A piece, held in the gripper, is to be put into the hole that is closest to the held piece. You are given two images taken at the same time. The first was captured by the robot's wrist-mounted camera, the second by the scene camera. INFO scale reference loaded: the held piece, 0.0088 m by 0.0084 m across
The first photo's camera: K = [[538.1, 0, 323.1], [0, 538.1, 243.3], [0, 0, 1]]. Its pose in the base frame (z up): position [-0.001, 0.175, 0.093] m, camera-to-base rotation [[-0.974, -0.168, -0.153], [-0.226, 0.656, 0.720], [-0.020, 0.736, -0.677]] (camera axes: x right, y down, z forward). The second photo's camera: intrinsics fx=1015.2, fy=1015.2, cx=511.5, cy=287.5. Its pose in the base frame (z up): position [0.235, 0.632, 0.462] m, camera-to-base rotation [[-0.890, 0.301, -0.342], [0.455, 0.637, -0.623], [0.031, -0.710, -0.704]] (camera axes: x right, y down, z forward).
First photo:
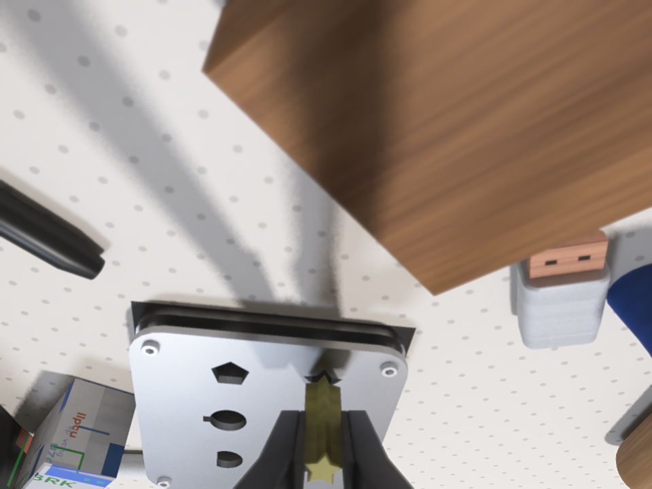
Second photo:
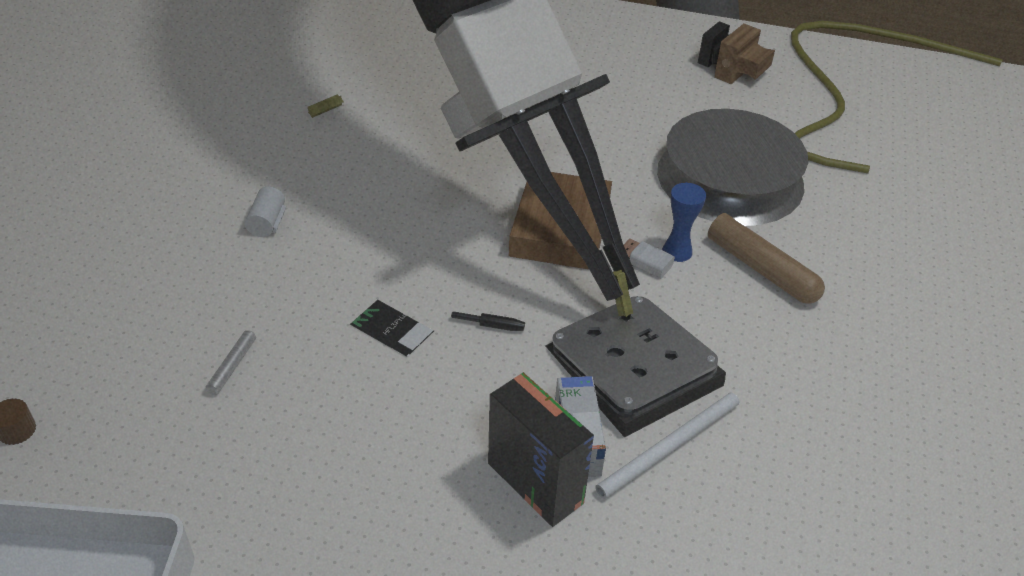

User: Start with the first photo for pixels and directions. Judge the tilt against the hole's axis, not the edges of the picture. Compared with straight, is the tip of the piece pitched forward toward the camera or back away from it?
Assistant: The tip is pitched back away from the camera.
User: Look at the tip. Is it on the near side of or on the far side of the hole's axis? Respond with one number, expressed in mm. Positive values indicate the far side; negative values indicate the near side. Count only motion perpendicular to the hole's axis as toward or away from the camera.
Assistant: 0.0
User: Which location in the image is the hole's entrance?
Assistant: (322, 381)
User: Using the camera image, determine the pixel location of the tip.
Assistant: (322, 389)
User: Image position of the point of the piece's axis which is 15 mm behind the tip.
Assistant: (322, 429)
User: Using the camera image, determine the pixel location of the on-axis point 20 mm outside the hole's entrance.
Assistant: (322, 455)
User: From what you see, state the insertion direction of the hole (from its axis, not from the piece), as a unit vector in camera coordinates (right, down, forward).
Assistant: [0.00, -0.63, 0.77]
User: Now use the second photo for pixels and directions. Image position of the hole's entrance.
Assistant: (626, 316)
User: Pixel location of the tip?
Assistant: (626, 313)
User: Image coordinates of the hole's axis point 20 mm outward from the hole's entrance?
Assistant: (626, 290)
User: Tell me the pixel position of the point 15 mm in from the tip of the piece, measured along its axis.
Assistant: (621, 291)
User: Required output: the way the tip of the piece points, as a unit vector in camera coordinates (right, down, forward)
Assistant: [0.24, 0.89, 0.39]
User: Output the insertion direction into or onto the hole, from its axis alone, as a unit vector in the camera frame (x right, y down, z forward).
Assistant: [0.05, 0.79, 0.61]
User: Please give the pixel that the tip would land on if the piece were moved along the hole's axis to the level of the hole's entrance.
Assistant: (626, 316)
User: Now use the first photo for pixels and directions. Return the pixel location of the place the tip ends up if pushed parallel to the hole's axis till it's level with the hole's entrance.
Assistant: (322, 381)
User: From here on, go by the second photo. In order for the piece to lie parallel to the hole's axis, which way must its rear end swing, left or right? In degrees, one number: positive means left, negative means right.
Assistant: -13
